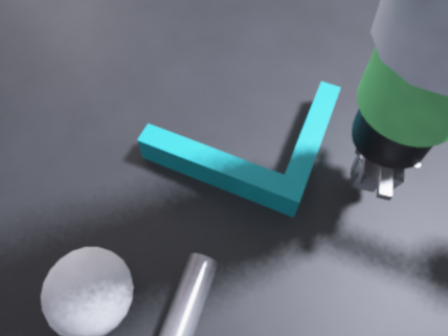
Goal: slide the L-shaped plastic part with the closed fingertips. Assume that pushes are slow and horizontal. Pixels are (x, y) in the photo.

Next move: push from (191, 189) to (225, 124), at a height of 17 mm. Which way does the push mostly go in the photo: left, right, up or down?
up

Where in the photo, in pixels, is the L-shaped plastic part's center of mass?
(260, 155)

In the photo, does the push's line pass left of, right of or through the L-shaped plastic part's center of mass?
Left of it

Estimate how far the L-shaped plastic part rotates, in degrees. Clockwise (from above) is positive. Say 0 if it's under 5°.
32
